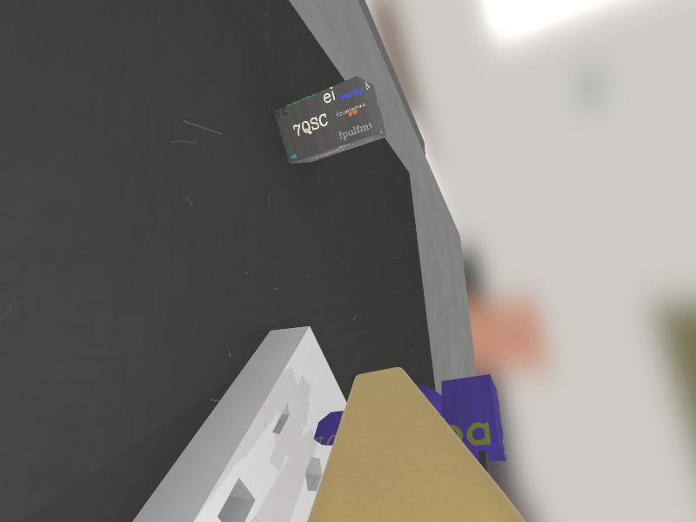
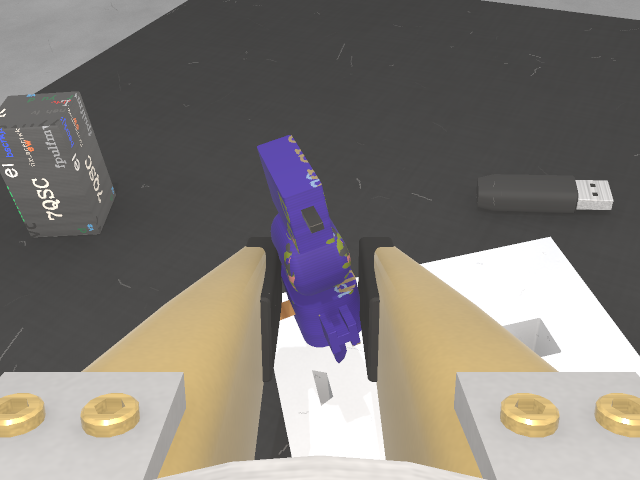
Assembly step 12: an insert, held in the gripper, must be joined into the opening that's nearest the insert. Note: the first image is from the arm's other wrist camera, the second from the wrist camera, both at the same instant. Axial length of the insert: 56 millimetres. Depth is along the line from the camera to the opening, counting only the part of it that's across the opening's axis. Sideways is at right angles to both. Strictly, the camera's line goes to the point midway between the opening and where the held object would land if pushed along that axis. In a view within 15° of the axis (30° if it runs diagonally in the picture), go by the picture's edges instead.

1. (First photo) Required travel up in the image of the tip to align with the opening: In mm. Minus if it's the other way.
3
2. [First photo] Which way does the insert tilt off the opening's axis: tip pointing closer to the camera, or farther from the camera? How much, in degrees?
Farther, 3°
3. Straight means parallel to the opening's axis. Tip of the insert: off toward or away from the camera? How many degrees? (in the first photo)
Away, 3°
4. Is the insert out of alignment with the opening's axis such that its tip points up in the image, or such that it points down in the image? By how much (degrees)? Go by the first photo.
Down, 5°
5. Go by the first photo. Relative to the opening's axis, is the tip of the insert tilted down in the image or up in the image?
Down
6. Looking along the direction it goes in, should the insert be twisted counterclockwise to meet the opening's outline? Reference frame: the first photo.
No.
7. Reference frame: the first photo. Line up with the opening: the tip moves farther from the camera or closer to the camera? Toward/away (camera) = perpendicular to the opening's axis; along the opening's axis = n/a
Closer
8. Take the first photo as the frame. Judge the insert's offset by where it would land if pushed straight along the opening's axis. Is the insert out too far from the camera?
Yes
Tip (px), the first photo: [317, 432]
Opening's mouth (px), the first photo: [282, 420]
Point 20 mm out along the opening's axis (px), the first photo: [335, 421]
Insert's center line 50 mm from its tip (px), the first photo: [474, 416]
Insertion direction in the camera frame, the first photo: [-0.89, 0.17, 0.41]
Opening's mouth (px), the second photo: [323, 386]
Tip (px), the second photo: [338, 353]
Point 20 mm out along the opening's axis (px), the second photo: [316, 333]
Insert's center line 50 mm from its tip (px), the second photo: [294, 188]
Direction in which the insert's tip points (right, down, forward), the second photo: [0.19, 0.75, 0.63]
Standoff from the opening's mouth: 12 mm
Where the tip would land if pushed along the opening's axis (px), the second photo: [341, 383]
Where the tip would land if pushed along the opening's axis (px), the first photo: [287, 431]
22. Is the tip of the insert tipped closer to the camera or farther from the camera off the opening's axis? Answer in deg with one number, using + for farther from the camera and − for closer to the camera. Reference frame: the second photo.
-1
